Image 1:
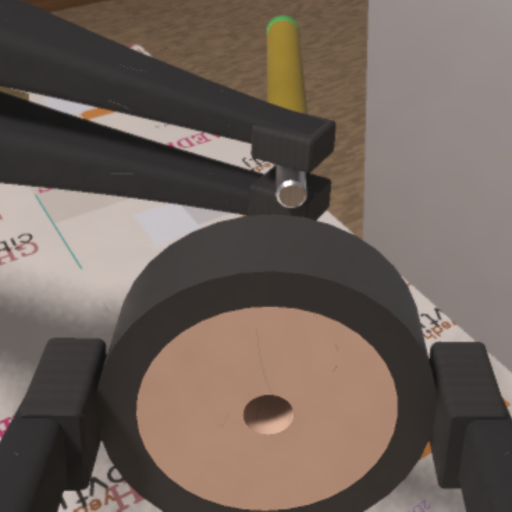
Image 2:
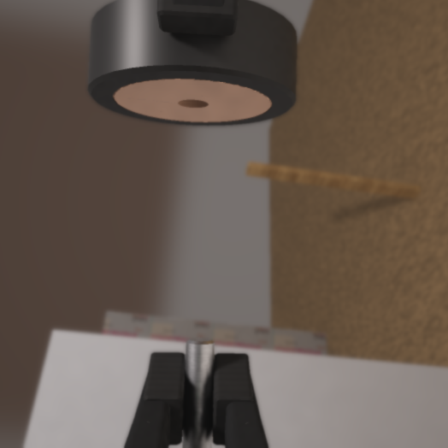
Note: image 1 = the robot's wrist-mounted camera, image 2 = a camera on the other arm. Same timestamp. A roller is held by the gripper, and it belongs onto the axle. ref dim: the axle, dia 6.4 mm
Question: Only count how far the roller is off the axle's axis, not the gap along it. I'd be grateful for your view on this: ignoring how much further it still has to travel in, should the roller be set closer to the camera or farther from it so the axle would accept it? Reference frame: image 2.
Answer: farther

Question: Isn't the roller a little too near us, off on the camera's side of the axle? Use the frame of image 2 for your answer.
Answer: Yes

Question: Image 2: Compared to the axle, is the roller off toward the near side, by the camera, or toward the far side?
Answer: Toward the near side, 4.6 mm.

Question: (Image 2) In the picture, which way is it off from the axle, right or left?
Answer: left
